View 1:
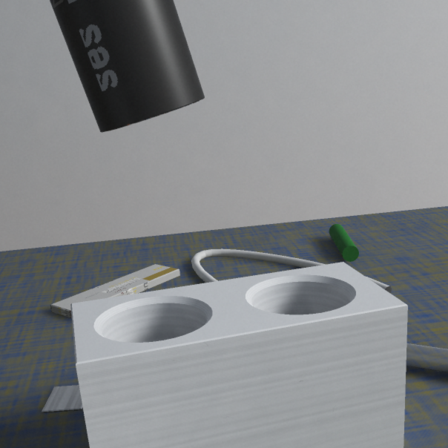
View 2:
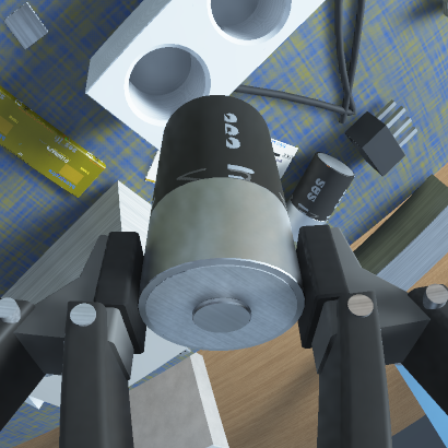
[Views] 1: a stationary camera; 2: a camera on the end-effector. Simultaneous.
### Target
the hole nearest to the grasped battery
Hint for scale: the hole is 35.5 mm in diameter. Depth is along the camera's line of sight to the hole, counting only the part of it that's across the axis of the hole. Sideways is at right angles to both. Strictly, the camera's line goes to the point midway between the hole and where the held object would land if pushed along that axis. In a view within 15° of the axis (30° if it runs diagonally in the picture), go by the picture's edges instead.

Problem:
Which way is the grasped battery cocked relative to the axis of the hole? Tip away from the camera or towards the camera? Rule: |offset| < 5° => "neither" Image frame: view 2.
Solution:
neither
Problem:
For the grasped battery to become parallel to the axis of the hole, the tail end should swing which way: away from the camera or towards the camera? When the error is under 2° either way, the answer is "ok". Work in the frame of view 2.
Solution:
ok
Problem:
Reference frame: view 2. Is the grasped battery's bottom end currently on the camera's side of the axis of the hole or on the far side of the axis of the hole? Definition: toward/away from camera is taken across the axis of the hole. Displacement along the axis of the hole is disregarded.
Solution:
camera's side
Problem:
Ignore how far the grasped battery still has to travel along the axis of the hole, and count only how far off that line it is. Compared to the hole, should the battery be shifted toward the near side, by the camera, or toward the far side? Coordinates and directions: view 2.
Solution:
Toward the far side, 1.0 mm.
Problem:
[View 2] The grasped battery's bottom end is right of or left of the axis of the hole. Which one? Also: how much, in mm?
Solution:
right, 6.9 mm
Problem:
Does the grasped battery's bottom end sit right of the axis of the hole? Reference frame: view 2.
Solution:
yes
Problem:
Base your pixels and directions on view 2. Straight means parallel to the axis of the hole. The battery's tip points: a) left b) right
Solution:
b
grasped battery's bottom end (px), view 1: (153,115)
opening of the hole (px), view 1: (153,317)
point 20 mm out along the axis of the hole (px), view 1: (147,260)
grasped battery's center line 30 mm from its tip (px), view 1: (116,12)
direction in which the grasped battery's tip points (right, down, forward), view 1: [0.29, 0.90, 0.32]
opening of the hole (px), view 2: (168,86)
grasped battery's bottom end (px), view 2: (216,142)
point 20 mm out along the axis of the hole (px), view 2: (174,102)
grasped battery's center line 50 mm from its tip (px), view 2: (220,270)
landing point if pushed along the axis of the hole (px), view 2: (181,77)
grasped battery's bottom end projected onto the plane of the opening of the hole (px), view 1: (174,315)
